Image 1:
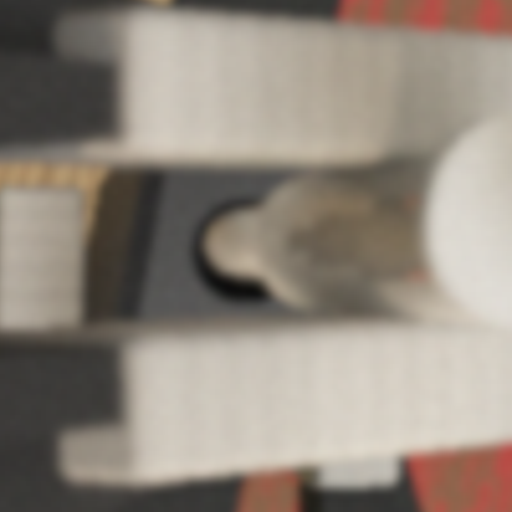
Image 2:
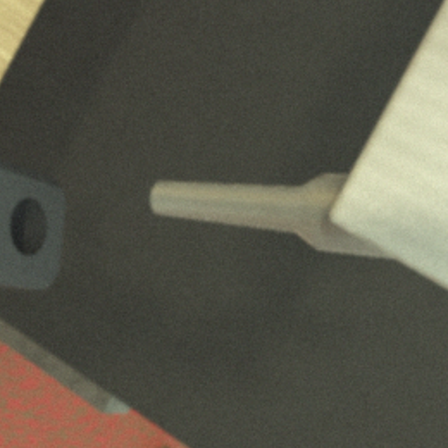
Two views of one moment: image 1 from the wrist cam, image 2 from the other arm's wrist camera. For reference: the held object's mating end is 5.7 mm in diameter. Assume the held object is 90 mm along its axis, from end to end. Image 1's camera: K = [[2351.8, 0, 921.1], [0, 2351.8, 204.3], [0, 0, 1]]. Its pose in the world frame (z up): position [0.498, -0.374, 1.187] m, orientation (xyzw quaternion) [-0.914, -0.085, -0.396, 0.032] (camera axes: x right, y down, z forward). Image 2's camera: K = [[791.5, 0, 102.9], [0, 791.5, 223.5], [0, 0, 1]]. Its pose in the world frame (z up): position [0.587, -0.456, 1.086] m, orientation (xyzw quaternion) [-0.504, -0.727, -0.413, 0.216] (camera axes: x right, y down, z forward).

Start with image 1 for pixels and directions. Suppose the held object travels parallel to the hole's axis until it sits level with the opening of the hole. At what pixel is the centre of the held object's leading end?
(195, 255)
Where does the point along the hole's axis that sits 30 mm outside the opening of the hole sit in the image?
(308, 234)
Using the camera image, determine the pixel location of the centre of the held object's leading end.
(238, 242)
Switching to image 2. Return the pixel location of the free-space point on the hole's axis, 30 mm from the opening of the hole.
(200, 227)
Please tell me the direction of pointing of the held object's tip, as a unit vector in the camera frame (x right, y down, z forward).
[-0.80, -0.09, 0.59]
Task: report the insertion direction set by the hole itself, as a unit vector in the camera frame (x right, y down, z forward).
[-0.83, 0.00, 0.56]
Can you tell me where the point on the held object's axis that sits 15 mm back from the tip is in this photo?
(258, 206)
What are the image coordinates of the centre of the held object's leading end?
(159, 197)
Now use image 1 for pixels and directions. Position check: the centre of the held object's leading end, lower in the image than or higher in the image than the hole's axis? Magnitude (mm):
lower, 0.4 mm
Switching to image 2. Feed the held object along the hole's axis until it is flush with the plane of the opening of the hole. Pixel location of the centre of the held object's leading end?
(27, 200)
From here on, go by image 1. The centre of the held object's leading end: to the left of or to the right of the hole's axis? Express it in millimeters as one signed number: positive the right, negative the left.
-4.1
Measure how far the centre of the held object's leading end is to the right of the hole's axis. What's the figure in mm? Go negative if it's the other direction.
-4.1
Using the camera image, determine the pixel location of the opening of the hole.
(246, 251)
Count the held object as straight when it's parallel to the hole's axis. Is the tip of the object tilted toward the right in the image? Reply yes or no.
no
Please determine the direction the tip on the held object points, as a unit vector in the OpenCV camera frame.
[-0.49, 0.02, 0.87]
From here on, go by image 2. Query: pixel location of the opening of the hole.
(29, 226)
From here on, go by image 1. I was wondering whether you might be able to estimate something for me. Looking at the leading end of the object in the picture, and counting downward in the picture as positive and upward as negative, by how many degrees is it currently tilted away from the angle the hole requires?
-2.3°
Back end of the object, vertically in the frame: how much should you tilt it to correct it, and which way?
2.3°, up
